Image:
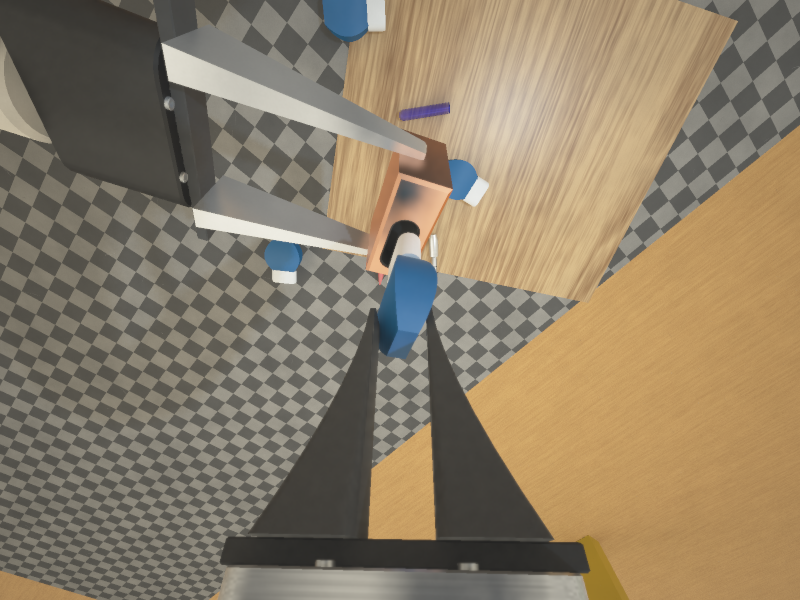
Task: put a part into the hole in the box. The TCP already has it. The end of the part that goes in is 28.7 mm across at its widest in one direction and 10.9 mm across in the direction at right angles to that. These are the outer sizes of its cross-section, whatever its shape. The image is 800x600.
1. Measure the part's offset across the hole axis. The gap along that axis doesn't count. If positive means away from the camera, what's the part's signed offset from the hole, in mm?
+3.1 mm
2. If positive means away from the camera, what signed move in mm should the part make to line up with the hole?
-3.1 mm
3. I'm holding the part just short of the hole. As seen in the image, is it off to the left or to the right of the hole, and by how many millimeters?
To the right, 2.4 mm
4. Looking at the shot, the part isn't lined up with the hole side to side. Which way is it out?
Right
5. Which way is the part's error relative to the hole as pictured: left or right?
Right
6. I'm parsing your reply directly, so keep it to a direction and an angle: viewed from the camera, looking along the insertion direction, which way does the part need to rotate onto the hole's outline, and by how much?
clockwise 3°
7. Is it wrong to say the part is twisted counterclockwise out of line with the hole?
No
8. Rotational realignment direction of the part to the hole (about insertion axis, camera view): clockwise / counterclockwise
clockwise
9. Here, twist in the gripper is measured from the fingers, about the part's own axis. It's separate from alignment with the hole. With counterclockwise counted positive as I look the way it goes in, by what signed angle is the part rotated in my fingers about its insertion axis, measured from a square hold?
-19°
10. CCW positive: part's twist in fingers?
-19°
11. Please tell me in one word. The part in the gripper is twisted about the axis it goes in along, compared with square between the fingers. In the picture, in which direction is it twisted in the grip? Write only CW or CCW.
CW
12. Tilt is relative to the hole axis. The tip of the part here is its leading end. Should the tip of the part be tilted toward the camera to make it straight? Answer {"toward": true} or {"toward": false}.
{"toward": true}
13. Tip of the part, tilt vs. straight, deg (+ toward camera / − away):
-2°
